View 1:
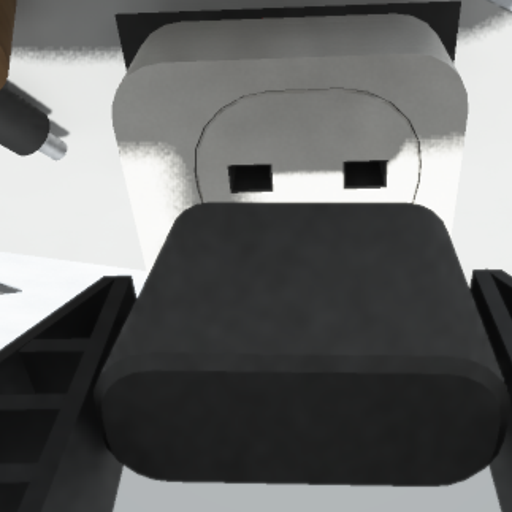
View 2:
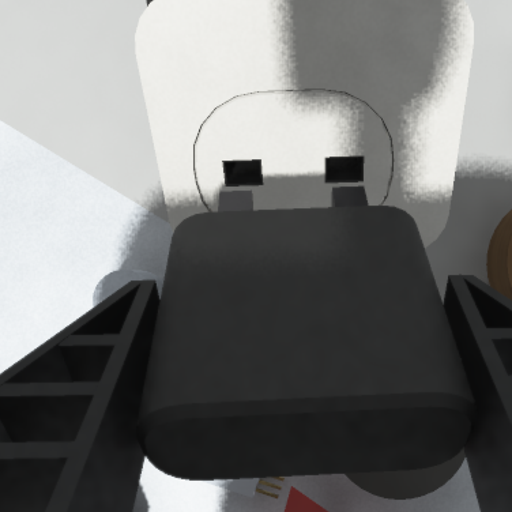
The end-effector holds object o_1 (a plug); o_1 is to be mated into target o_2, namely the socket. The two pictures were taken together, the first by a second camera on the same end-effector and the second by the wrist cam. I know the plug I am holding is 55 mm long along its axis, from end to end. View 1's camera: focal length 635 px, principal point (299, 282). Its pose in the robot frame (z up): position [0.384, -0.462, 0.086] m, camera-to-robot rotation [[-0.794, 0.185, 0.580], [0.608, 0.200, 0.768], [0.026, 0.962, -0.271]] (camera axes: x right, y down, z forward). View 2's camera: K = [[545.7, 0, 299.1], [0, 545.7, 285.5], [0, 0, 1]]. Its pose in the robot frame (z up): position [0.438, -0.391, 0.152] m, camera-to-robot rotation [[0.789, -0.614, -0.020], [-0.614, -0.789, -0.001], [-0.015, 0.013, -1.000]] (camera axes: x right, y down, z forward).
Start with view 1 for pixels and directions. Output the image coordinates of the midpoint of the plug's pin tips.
(310, 211)
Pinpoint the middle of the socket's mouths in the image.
(307, 176)
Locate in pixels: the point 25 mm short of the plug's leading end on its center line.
(306, 283)
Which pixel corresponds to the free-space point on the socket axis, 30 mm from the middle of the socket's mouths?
(311, 272)
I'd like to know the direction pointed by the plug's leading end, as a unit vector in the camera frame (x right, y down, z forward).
[0.04, -0.51, 0.86]
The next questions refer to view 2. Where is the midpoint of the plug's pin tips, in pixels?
(292, 195)
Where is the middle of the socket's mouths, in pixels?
(293, 171)
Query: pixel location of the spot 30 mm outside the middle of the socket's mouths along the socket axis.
(293, 244)
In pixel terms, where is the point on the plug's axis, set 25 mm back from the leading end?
(298, 282)
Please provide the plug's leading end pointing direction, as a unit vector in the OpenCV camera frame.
[-0.05, -0.70, 0.71]
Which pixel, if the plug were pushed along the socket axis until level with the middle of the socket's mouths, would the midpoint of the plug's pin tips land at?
(292, 170)
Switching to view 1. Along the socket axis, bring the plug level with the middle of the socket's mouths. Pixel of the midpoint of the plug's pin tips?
(309, 178)
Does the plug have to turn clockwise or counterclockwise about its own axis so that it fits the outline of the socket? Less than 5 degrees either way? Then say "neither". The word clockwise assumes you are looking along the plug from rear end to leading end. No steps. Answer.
neither
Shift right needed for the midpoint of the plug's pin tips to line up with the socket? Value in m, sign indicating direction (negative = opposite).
0.000
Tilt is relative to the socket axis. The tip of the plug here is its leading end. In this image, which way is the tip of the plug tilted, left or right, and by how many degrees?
Right, 2.1 degrees
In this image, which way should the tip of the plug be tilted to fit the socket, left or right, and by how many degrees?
Left, 2.1 degrees
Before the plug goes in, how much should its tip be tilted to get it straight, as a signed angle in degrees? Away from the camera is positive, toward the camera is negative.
-8.2°
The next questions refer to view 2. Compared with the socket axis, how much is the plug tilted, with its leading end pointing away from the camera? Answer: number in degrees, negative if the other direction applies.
-8.0
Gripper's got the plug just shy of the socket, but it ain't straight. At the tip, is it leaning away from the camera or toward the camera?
Toward
